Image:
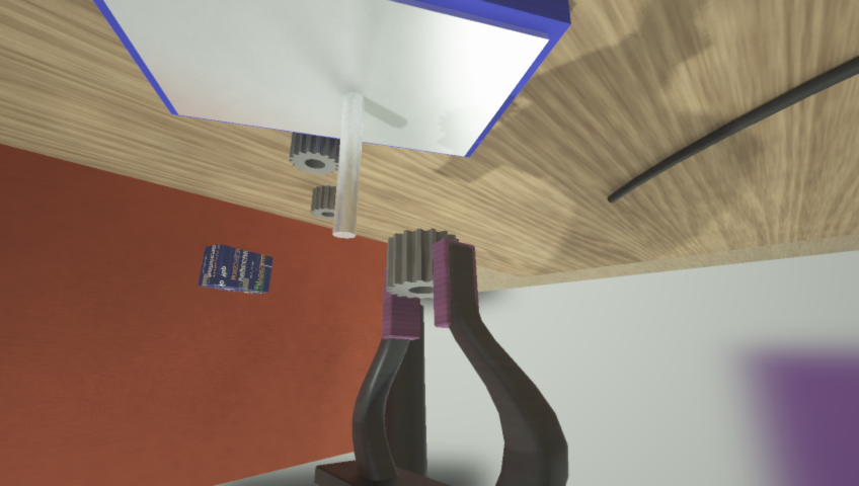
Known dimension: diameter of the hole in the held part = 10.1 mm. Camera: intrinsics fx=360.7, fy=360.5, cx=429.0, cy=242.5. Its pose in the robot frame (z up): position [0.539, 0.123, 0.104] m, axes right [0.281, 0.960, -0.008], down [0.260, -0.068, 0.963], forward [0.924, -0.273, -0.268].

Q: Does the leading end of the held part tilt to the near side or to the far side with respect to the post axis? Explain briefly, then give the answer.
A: Leading end at (423, 242)
10 mm back along its center line: (423, 270)
If it were straight, that would be at (423, 271)
The difference has a component of 0.7 px to the near side
At about 0.67 px/mm, that's 0.7 / 0.67 = 1.0 mm
Its rear end leans asin(1.0 / 10) = 6° that way, so its leading end points to the far side
Answer: far side

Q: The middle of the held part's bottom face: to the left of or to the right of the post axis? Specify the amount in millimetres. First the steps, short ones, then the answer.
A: Leading end at (423, 242), post at (344, 235)
Gap along the axis ≈ 2.3 mm
Pushed straight on, it lands at (423, 235)
Its miss has a component of 79.2 px right
Scale that way ≈ 2.93 px/mm
Offset = 79.2 / 2.93 = 27.0 mm
Answer: 27.0 mm right

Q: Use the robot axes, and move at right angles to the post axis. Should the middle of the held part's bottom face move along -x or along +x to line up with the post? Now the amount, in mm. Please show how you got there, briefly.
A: Move right ≈ -27.0 mm, along [0.41, 0.91, 0.00]
Move to the far side ≈ 3.3 mm, along [0.91, -0.41, 0.00]
x: -27.0 × 0.41 + 3.3 × 0.91 = -8.1 mm
Answer: 8.1 mm -x

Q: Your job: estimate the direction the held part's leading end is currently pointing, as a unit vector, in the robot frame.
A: [0.09, -0.05, -1.00]

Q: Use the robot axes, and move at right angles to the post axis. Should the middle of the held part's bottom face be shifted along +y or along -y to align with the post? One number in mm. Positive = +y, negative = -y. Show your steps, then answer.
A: Move right ≈ -27.0 mm, along [0.41, 0.91, 0.00]
Move to the far side ≈ 3.3 mm, along [0.91, -0.41, 0.00]
y: -27.0 × 0.91 + 3.3 × -0.41 = -25.9 mm
Answer: -25.9

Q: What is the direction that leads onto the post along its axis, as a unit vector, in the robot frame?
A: [0.00, 0.00, -1.00]

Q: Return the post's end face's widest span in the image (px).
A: 23

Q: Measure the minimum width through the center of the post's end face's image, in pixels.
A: 6

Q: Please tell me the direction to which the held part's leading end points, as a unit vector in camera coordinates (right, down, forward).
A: [-0.02, -0.93, 0.36]
